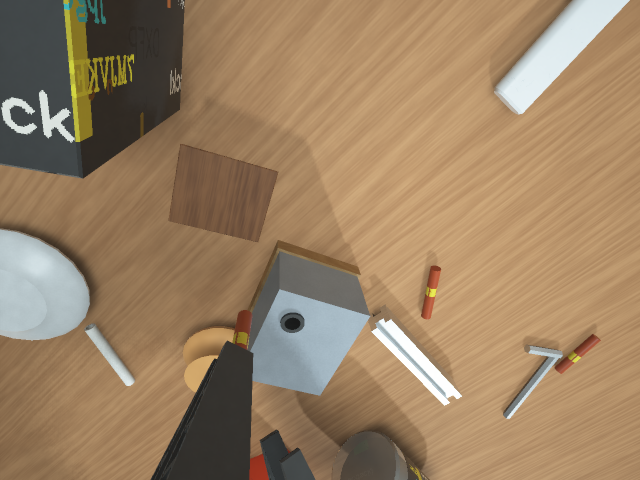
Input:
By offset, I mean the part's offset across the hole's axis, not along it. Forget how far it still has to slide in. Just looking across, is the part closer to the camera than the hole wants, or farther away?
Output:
closer
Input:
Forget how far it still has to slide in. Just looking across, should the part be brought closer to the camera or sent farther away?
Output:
farther away
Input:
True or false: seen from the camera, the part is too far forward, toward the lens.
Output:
True
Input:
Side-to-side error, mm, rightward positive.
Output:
-21.0 mm
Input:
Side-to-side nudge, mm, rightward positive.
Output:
21.0 mm
